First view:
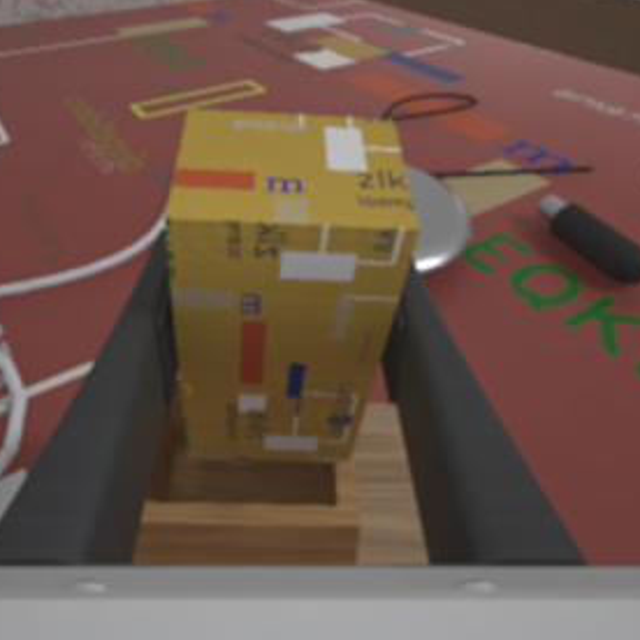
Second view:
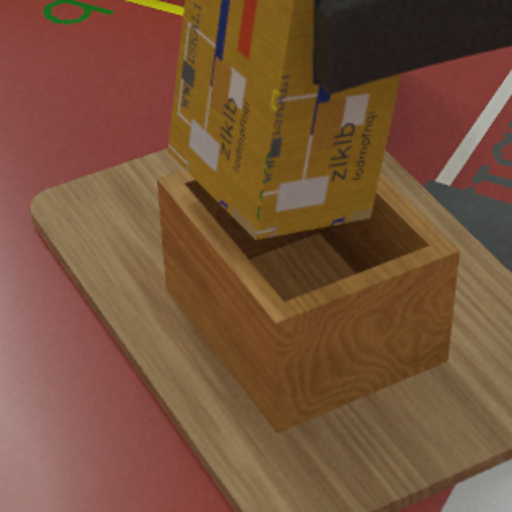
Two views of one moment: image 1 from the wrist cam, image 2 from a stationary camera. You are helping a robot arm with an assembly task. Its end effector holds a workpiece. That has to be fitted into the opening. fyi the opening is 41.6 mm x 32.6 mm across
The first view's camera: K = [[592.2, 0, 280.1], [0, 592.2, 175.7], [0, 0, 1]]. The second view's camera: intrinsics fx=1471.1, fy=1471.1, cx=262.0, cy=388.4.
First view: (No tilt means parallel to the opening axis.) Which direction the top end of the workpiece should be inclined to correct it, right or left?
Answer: It should be inclined to the left.
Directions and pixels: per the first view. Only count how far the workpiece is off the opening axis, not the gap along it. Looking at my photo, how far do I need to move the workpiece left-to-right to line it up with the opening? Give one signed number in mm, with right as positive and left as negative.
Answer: -6.3 mm
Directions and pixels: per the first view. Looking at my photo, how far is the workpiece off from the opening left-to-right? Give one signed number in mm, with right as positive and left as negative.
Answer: +6.3 mm
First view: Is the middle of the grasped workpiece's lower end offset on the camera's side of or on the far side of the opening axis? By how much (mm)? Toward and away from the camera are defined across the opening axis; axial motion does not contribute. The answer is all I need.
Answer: 4.6 mm to the far side
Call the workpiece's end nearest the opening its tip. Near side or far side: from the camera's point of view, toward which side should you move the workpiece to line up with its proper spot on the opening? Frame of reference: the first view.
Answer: Near side
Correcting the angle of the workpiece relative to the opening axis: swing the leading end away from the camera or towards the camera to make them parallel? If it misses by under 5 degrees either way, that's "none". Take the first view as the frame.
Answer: Towards
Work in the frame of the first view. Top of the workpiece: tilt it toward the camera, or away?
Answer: Away
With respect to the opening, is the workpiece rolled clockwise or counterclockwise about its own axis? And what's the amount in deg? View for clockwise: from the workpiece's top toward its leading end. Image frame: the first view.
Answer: 1 degree counterclockwise
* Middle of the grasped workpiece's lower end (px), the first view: (269, 403)
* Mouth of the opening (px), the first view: (243, 436)
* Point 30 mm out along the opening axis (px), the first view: (239, 340)
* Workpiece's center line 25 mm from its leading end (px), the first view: (275, 343)
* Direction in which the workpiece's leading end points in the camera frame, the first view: [-0.06, 0.76, 0.65]
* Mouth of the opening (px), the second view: (303, 213)
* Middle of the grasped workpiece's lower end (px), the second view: (267, 184)
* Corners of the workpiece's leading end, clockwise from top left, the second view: (167, 152), (277, 135), (370, 218), (255, 240)
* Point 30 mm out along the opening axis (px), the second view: (304, 87)
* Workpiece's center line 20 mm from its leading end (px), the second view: (282, 93)
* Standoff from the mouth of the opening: 5.2 mm
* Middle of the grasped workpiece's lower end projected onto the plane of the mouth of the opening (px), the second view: (267, 205)
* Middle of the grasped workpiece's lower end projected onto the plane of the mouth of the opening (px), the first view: (270, 419)
